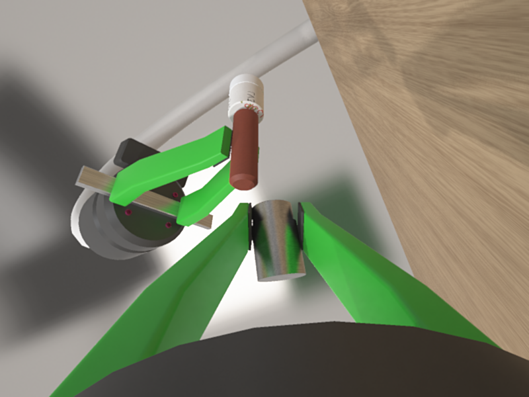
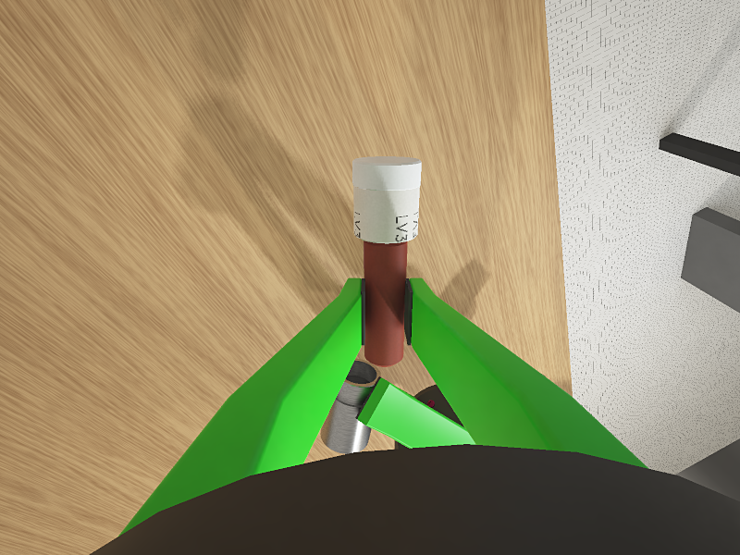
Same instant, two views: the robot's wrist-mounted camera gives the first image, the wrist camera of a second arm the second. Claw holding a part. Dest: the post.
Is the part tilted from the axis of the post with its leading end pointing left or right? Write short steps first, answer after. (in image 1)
Leading end at (271, 207)
30 mm back along its center line: (279, 266)
If it were straight, that would be at (272, 265)
The difference has a component of 8.3 px right
At about 2.17 px/mm, that's 8.3 / 2.17 = 3.8 mm
Its tail end leans asin(3.8 / 30) = 7° that way, so its leading end points left
Answer: left
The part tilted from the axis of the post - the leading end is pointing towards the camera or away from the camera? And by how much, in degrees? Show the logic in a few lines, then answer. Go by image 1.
Leading end at (271, 207)
30 mm back along its center line: (279, 266)
If it were straight, that would be at (272, 265)
The difference has a component of 2.6 px away from the camera
At about 0.66 px/mm, that's 2.6 / 0.66 = 3.9 mm
Its tail end leans asin(3.9 / 30) = 7° that way, so its leading end points towards the camera
Answer: 7° towards
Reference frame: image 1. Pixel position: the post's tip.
(243, 185)
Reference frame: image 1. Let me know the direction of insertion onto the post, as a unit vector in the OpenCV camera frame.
[-0.01, -0.87, 0.50]
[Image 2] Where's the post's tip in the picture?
(383, 358)
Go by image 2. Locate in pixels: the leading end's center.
(357, 371)
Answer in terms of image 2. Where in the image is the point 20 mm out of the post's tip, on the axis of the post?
(383, 399)
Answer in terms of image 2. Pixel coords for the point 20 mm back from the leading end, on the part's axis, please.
(350, 408)
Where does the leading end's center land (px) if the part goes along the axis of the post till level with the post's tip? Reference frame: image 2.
(357, 345)
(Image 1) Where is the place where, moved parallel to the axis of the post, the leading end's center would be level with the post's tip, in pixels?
(270, 185)
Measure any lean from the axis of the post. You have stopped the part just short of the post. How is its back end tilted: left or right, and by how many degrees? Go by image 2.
Left, 11°
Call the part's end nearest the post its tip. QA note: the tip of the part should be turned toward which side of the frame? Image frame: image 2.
Left
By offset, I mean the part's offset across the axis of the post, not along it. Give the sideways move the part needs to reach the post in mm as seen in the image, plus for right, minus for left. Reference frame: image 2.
+10.6 mm
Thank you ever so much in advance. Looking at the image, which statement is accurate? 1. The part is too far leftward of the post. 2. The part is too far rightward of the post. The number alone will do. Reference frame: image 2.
1
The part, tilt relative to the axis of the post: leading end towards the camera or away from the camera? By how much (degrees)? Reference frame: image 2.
1° away
